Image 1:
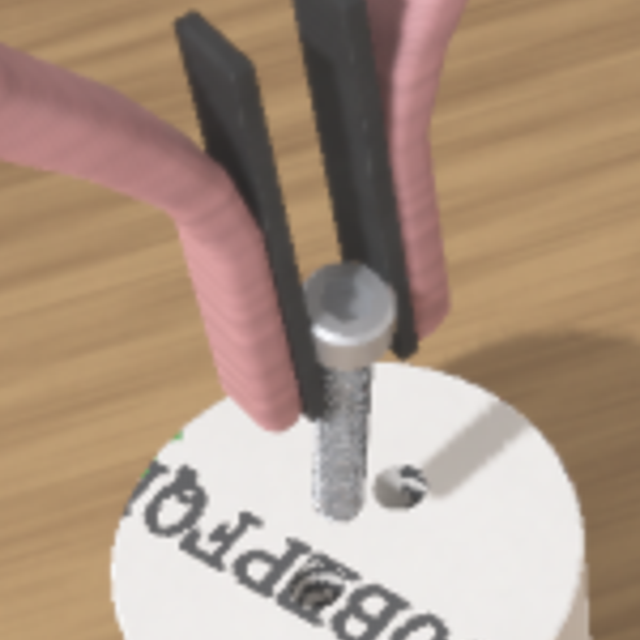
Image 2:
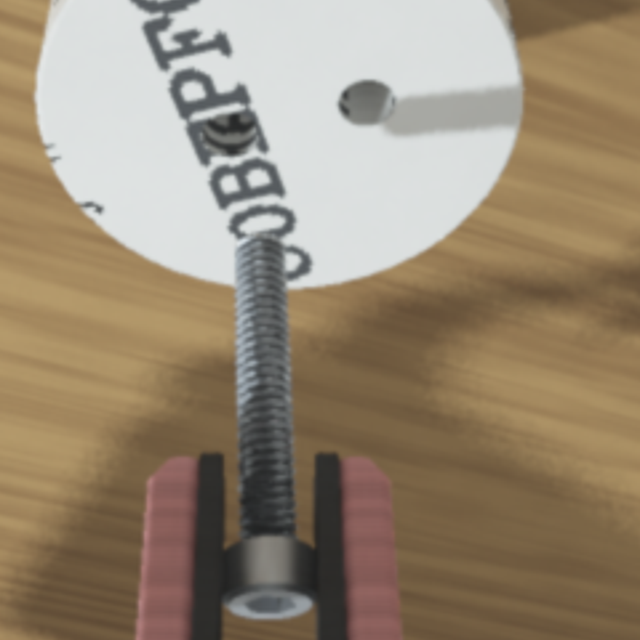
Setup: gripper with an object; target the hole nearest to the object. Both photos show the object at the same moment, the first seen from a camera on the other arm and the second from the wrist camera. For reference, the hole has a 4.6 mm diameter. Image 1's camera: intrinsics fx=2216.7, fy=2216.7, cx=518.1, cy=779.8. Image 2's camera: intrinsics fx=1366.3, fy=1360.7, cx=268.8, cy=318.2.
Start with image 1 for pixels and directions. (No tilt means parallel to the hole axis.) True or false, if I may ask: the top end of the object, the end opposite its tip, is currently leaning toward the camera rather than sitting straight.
True
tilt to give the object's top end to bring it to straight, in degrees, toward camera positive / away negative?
-10°
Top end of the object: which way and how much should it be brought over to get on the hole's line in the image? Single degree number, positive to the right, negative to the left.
-7°
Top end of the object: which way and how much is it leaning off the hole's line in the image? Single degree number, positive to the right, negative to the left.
7°
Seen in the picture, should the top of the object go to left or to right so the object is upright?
left
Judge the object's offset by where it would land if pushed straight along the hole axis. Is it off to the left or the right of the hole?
right
